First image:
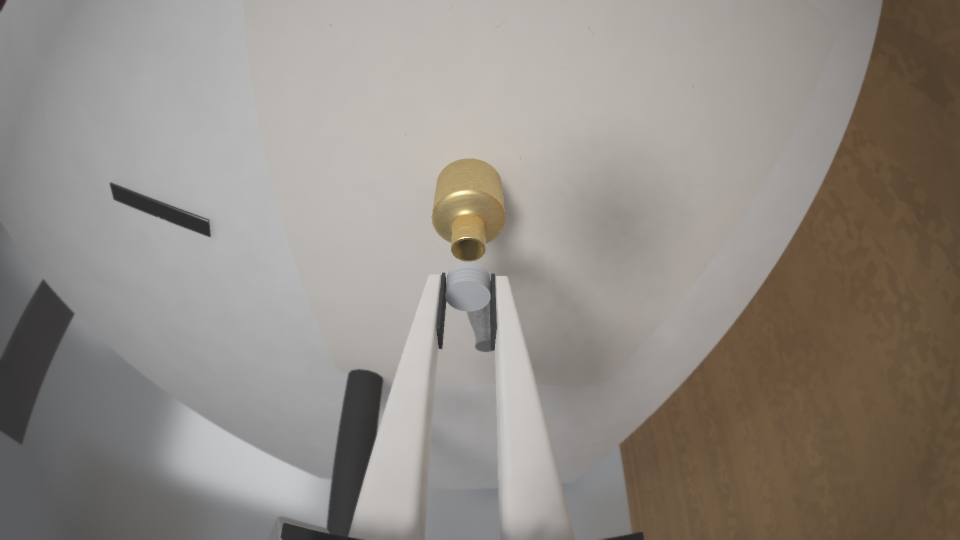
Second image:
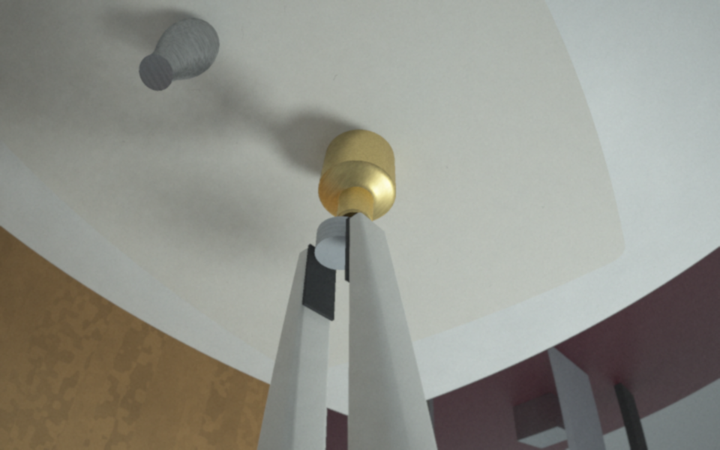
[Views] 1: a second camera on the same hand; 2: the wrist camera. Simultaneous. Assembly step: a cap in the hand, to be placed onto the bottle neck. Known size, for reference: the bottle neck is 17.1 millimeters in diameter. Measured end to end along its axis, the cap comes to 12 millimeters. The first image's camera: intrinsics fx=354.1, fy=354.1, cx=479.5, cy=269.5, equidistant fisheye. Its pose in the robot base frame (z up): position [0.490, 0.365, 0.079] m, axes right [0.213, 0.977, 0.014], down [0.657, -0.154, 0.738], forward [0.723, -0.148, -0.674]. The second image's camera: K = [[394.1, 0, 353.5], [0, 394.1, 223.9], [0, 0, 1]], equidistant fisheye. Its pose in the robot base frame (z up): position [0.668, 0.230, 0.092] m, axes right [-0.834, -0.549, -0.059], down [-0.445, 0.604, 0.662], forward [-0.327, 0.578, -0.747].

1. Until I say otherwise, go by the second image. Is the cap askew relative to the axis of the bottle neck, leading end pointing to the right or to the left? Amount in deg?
left, 3.5 degrees

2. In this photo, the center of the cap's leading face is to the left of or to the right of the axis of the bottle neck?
left

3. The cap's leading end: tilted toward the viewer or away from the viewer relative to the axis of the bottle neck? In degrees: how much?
toward, 1.9 degrees

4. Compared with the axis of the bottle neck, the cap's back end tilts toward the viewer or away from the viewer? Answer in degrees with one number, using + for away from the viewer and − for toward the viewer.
1.9

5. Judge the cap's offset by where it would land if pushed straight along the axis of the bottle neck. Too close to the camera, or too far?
Too close.

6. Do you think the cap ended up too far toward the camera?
Yes
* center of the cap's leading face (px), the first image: [468, 278]
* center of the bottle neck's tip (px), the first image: [468, 250]
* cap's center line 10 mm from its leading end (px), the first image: [467, 294]
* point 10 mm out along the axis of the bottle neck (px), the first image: [468, 264]
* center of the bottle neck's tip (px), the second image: [354, 223]
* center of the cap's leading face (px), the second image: [340, 233]
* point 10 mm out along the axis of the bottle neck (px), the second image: [352, 238]
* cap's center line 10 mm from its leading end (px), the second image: [340, 250]
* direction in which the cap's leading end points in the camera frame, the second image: [0.00, -0.69, 0.72]
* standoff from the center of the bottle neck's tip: 0.0125 m
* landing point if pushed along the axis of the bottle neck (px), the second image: [343, 215]
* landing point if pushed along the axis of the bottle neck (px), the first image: [468, 260]

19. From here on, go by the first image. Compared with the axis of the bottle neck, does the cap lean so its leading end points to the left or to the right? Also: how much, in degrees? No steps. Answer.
right, 1.0 degrees

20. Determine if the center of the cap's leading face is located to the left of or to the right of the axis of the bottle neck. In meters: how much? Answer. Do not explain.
right, 0.0003 m
